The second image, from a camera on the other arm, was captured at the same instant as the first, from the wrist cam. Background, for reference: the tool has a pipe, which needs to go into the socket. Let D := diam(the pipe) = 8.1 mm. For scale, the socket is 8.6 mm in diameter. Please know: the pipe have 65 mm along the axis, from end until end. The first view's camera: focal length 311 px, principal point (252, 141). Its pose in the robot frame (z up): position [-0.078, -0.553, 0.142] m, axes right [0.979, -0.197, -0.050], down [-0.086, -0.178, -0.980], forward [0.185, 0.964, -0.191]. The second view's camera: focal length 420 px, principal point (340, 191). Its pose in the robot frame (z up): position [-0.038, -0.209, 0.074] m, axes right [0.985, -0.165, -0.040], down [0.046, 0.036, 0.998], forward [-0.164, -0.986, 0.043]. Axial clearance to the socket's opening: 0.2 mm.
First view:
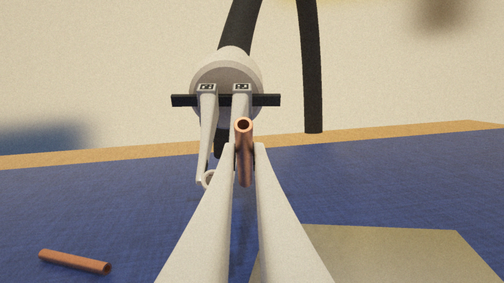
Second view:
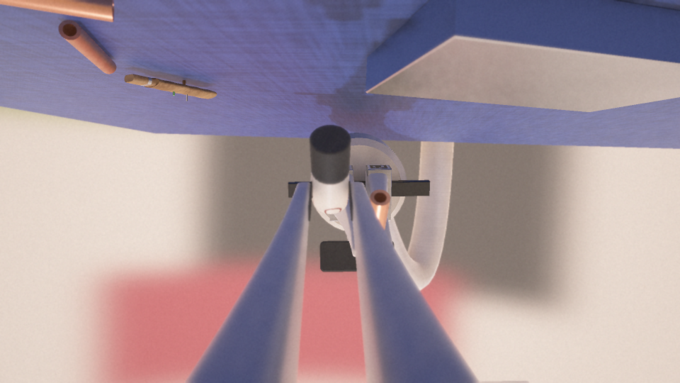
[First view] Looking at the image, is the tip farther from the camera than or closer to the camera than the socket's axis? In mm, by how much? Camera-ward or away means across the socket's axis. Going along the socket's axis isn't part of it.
5 mm closer
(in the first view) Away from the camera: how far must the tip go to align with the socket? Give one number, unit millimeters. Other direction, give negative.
5
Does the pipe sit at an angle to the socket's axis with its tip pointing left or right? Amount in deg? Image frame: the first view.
0°
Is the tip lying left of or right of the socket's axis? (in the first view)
Right
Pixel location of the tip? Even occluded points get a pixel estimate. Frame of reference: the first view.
(245, 181)
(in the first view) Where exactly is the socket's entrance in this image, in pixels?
(212, 179)
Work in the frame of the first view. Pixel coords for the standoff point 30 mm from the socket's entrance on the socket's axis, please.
(206, 158)
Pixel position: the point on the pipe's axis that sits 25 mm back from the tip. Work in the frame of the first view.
(244, 163)
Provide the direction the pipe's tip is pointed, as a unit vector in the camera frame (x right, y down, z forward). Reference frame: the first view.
[0.00, 0.48, 0.88]
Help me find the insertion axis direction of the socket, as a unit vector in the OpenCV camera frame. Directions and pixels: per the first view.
[0.00, 0.48, 0.88]
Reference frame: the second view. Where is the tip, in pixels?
(380, 197)
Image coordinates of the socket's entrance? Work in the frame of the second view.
(330, 200)
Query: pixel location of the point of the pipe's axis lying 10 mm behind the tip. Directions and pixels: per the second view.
(378, 211)
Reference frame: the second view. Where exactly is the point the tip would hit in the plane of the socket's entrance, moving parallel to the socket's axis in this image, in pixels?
(380, 197)
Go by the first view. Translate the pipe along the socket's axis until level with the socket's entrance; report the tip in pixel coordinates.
(245, 181)
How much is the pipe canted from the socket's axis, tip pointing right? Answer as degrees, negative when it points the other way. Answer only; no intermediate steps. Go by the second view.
0
